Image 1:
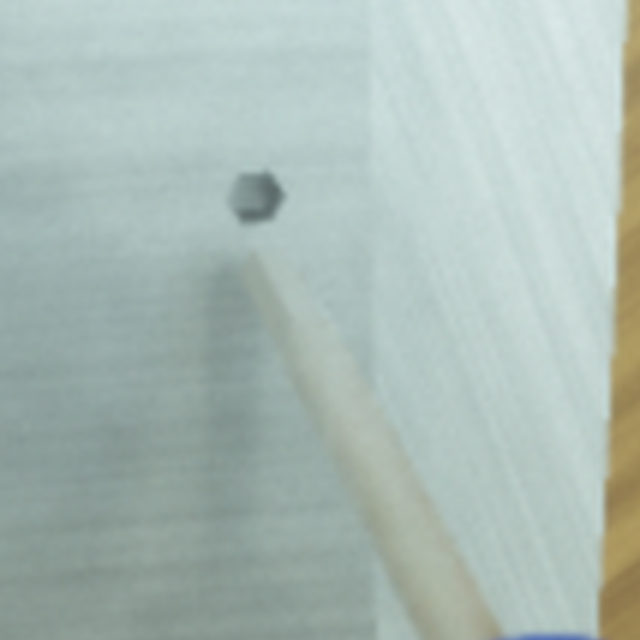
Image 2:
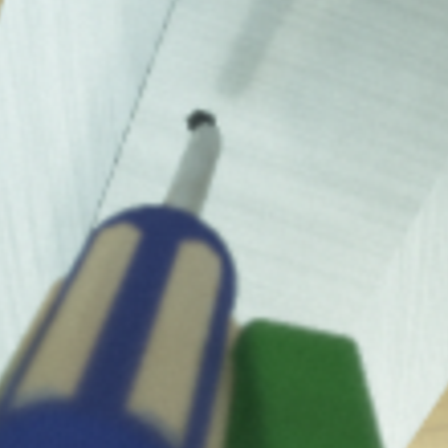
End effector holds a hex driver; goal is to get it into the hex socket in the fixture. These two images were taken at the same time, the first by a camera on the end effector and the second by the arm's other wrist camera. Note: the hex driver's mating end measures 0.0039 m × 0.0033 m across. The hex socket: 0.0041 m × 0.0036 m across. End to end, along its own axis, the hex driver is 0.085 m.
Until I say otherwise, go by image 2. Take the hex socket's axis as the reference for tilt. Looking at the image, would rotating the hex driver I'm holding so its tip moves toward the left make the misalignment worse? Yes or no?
No

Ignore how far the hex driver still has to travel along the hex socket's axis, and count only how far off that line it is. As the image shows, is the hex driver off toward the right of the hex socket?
Yes

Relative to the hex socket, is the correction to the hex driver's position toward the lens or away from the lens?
Away from the lens

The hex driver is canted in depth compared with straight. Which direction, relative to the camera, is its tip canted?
Away from the camera
